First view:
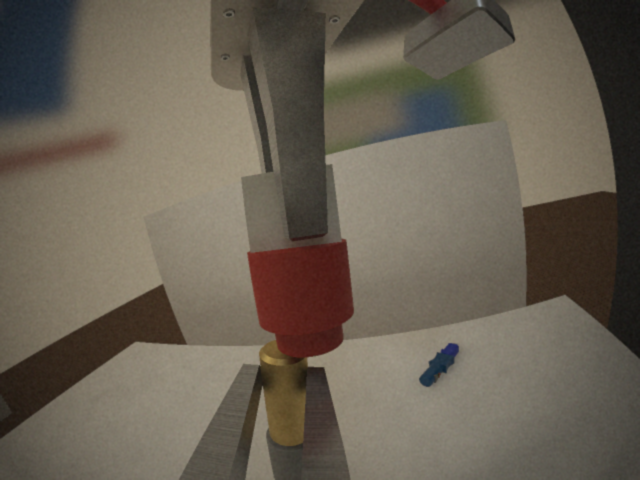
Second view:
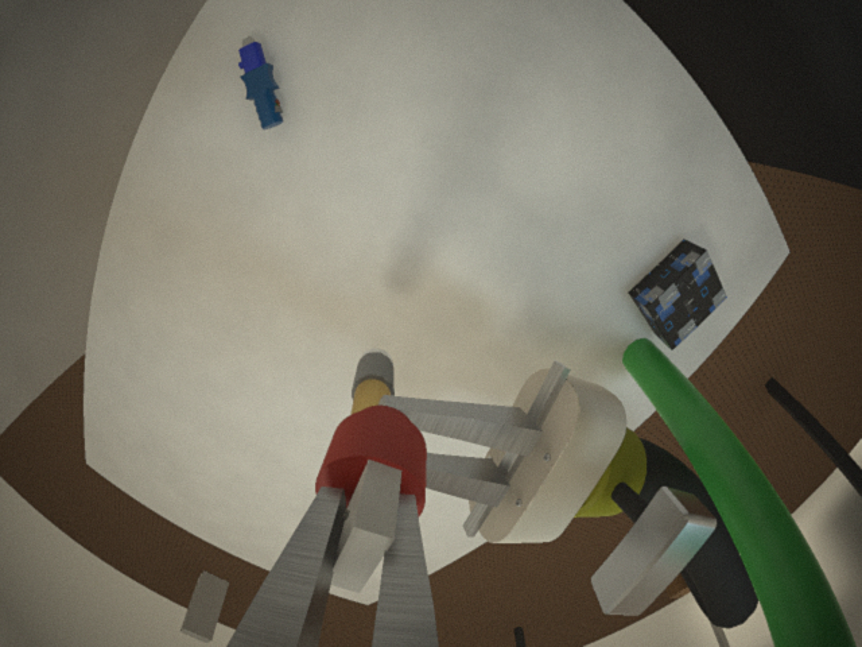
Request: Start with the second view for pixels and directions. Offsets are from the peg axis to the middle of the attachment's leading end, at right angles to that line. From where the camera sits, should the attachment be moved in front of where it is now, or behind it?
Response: behind
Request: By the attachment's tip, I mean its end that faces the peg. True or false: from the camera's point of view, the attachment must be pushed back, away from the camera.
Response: True
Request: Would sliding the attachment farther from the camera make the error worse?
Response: No
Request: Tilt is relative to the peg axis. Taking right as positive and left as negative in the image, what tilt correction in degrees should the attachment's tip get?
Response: -6°
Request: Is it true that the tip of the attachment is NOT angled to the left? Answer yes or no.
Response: yes
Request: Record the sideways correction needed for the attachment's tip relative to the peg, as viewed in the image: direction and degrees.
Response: Left, 6°
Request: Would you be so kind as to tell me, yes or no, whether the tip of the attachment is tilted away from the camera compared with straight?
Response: No
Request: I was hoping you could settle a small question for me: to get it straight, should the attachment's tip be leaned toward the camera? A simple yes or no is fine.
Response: No
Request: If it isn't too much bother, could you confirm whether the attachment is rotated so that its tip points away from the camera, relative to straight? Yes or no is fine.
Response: No
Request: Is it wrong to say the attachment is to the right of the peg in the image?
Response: No
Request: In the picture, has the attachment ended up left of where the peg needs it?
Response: No
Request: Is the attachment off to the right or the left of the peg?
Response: It's off to the right.
